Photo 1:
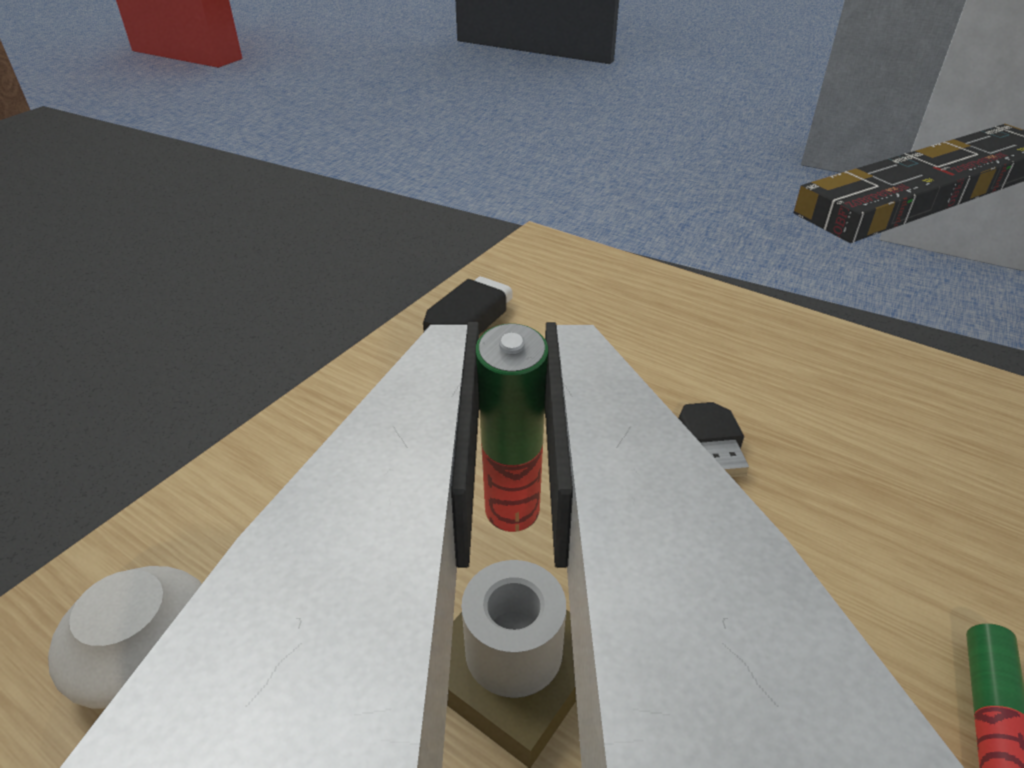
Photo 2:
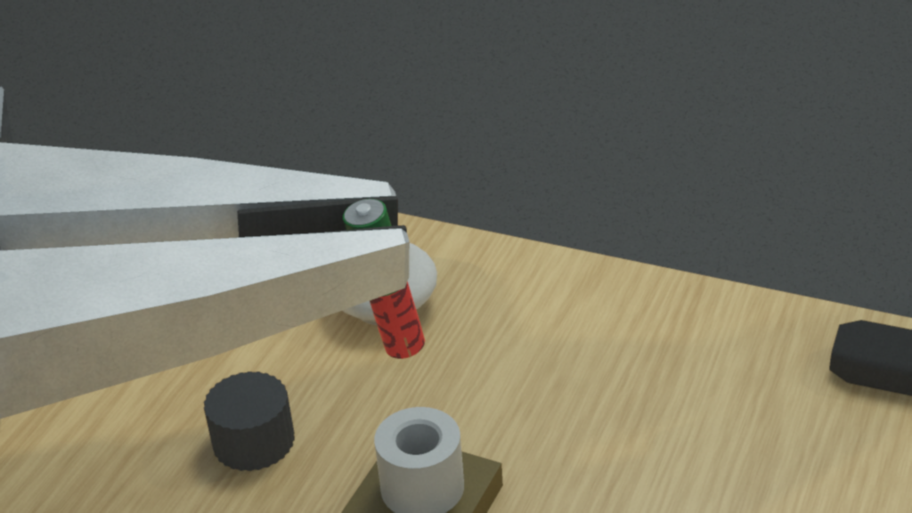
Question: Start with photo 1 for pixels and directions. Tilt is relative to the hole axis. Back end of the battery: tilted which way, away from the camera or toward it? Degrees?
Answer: Toward the camera, 8°
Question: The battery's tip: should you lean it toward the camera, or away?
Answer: toward
